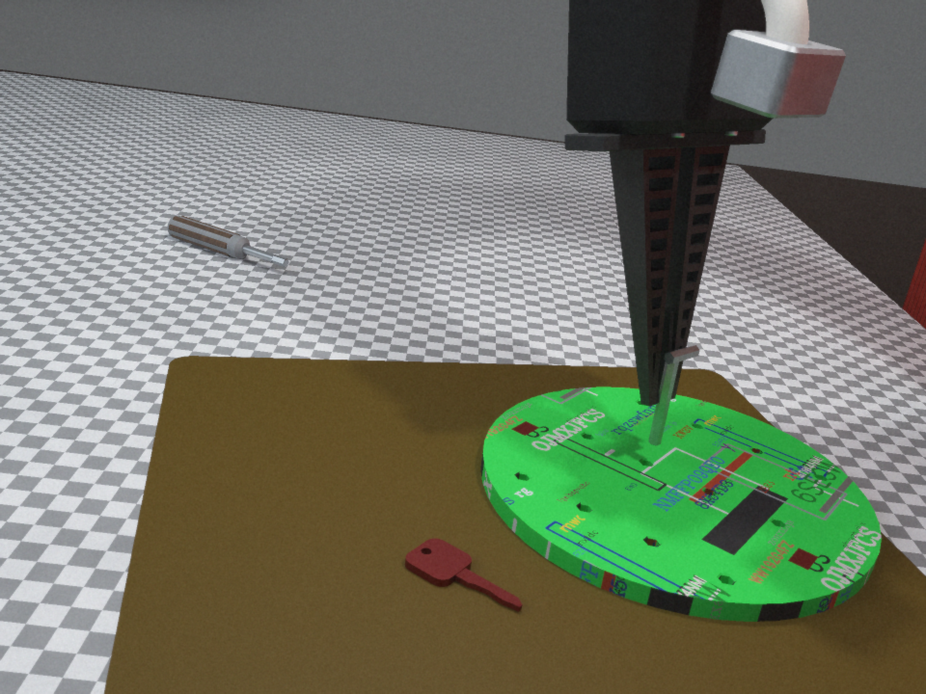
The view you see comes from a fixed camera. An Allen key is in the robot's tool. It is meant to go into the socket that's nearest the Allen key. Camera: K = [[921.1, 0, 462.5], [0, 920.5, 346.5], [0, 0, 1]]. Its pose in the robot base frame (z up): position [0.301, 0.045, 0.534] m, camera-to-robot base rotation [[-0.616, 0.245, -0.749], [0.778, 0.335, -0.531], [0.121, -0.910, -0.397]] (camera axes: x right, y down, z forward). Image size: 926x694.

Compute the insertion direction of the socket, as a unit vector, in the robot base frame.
[0.00, 0.00, -1.00]
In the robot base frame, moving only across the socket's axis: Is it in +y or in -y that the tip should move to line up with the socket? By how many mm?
-y, 1 mm
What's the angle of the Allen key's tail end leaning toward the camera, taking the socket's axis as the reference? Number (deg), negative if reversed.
+1
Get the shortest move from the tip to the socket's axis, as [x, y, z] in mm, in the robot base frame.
[0.0, -1.4, 0.0]
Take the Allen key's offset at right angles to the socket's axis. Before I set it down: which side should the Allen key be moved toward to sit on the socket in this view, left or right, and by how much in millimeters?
Left, 1 millimeter
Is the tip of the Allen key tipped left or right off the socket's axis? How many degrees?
right, 1 degree
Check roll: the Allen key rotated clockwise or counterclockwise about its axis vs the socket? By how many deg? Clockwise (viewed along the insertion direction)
Unclear from this view: probably between 19 degrees clockwise and 18 degrees counterclockwise. A closer look or another angle would help.
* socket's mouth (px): x=646, y=462
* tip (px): x=654, y=443
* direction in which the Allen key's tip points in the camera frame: [-0.11, 0.91, 0.40]
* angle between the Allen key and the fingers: 11 degrees
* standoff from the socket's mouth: 11 mm
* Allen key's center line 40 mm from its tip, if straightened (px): x=673, y=361
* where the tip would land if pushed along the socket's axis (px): x=649, y=463
